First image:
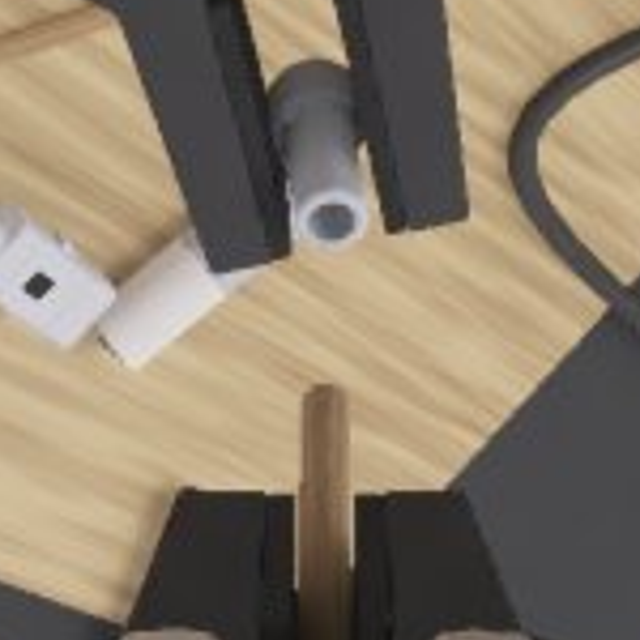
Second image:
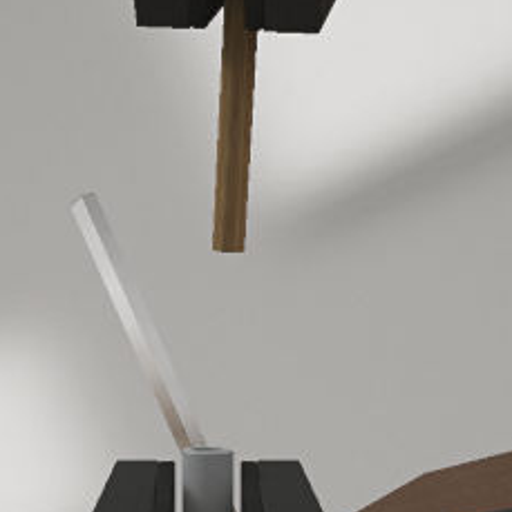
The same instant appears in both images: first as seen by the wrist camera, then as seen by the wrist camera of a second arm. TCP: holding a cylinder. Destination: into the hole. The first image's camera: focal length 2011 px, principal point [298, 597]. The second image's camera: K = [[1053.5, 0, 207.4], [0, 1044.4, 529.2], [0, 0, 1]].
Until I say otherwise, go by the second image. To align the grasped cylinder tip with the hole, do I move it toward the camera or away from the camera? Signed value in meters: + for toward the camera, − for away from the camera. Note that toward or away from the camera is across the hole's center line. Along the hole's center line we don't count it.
-0.0023
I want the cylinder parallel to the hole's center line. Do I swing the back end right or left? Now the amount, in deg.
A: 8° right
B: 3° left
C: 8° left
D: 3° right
B
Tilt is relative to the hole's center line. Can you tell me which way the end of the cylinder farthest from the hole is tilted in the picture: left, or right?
Right
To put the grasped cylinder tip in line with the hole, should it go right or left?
left
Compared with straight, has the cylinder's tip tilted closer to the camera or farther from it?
Farther from the camera.
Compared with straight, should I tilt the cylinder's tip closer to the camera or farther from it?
Closer to the camera.
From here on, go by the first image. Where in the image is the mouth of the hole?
[331, 222]
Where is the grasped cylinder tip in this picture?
[325, 403]
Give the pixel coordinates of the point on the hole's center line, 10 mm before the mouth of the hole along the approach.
[340, 281]
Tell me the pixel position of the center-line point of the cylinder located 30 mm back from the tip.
[325, 587]
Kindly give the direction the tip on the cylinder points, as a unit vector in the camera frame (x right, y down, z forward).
[0.01, -0.61, 0.79]
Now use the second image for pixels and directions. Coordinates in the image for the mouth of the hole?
[207, 449]
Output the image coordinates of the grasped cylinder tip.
[228, 250]
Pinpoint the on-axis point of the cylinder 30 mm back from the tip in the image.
[240, 28]
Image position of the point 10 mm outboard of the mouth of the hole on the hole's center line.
[207, 385]
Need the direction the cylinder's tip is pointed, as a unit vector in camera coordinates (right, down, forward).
[-0.05, 0.92, 0.40]
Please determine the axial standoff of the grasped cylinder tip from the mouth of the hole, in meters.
0.0302 m
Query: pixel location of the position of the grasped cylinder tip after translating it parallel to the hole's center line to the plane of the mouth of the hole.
[227, 450]
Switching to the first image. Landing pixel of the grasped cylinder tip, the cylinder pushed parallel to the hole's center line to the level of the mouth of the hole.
[300, 212]
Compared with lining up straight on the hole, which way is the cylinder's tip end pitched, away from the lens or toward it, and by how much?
Away from the lens, 12°
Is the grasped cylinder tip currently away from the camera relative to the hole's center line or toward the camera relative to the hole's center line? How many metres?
toward, 0.0020 m
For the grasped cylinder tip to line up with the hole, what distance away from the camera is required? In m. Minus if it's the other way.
0.0020
